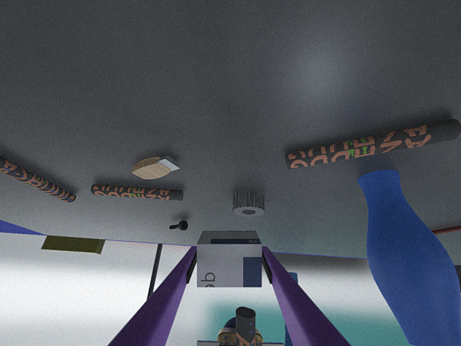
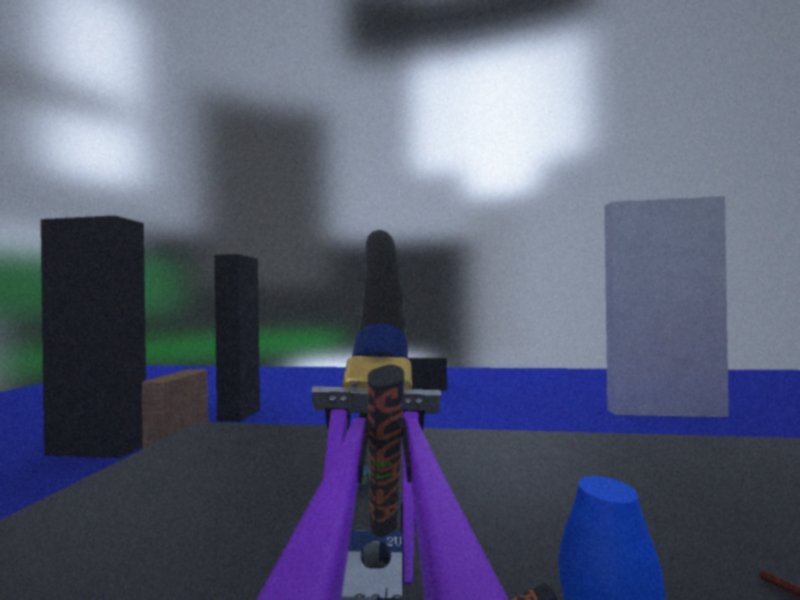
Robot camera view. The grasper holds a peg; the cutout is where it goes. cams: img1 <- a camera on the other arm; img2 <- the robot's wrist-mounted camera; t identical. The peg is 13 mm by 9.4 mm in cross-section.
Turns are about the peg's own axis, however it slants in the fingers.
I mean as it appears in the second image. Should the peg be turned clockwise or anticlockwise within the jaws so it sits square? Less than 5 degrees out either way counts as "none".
clockwise
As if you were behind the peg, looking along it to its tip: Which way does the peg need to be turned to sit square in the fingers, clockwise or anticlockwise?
clockwise
